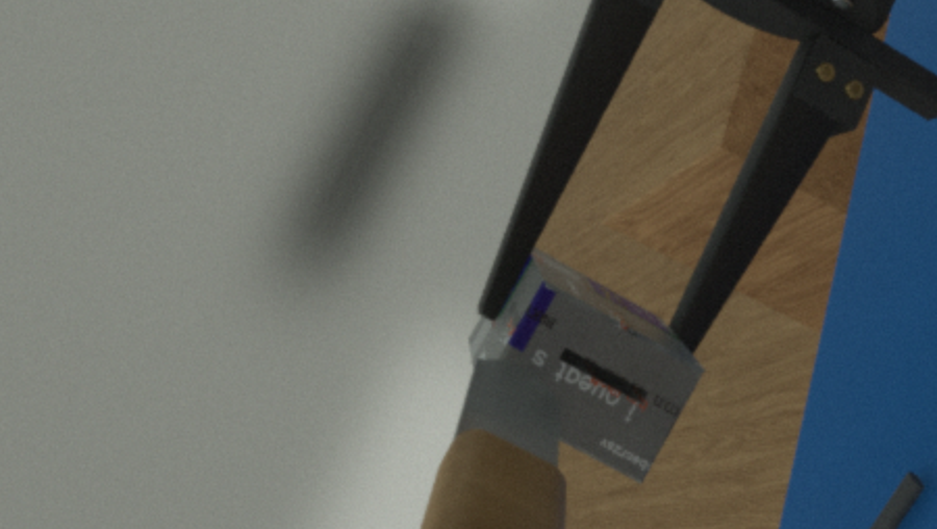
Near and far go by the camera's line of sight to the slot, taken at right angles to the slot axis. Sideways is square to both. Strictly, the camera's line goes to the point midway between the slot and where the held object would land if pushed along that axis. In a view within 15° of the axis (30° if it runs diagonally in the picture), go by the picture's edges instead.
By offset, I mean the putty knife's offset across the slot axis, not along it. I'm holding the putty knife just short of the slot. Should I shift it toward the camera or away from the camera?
I should shift it away from the camera.

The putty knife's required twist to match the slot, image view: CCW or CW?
CW

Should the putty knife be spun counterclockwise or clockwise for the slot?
Clockwise

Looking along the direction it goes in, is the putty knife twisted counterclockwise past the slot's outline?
Yes.

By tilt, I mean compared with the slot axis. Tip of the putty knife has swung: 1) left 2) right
2

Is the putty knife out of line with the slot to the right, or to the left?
left

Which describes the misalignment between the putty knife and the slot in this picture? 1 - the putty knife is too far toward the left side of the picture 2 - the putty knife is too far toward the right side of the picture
1

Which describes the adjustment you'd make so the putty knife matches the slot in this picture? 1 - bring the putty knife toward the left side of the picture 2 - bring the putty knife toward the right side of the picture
2
